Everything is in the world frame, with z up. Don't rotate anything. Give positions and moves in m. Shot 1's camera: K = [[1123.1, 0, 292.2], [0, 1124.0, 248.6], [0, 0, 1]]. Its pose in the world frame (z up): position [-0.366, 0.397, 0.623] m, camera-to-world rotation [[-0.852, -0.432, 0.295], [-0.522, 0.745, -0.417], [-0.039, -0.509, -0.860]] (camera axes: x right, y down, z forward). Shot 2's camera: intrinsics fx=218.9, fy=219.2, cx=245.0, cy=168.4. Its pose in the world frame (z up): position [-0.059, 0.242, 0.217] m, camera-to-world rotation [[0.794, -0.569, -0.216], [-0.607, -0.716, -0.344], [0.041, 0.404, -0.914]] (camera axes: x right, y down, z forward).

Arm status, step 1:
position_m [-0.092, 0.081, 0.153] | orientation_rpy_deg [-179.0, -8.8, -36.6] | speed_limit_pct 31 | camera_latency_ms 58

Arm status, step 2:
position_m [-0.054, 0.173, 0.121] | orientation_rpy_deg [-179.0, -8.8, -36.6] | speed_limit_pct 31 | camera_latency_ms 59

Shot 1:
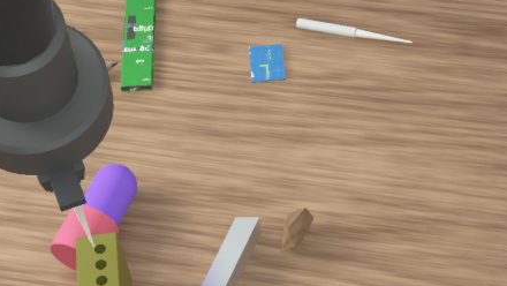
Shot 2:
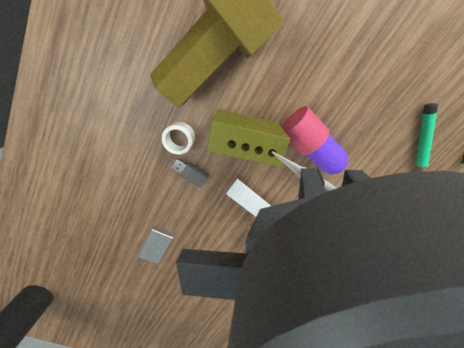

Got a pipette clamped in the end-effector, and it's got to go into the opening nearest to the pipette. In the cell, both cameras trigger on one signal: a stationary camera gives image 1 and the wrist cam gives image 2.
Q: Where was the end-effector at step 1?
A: [-0.092, 0.081, 0.153]
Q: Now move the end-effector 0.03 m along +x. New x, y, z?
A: [-0.024, 0.173, 0.121]
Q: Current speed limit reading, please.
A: 31%
